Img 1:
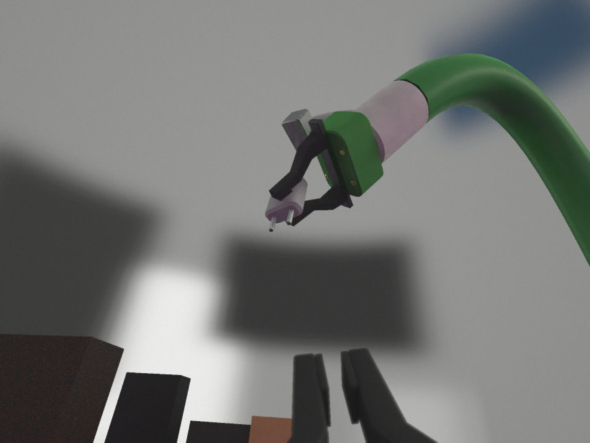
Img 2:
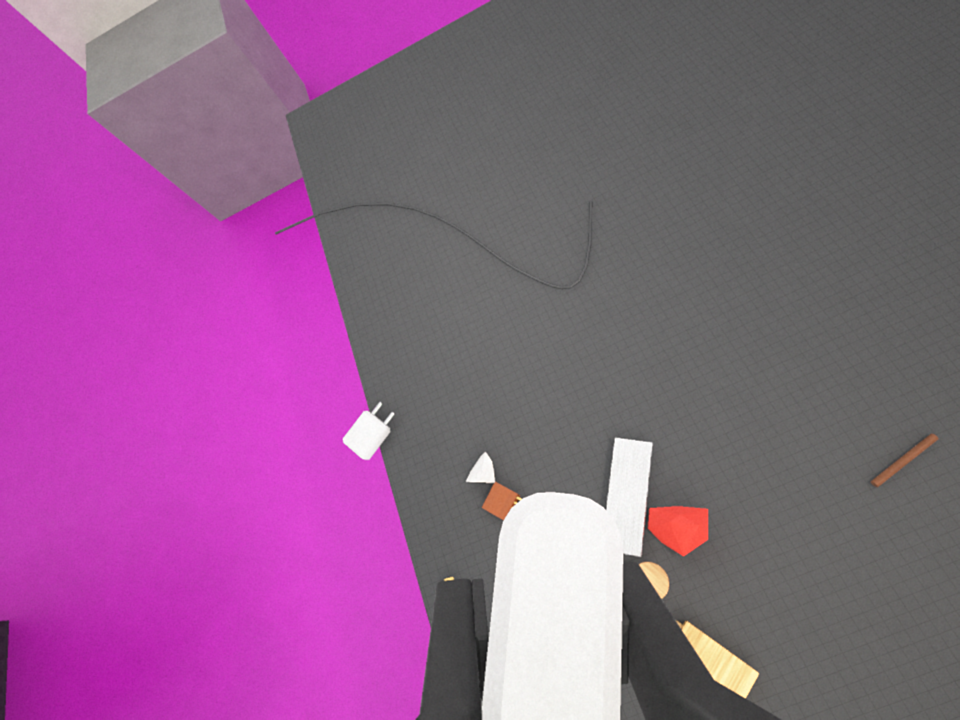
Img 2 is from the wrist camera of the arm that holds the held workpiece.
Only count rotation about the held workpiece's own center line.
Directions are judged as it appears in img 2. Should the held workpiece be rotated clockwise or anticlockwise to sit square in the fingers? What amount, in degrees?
anticlockwise, 12°
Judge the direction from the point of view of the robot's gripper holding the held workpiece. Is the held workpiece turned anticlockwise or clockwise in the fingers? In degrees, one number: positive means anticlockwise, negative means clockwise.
-12
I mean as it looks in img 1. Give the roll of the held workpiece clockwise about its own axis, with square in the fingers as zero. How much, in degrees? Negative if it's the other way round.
-12
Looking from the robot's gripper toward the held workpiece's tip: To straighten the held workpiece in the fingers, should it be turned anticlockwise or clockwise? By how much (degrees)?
anticlockwise, 12°
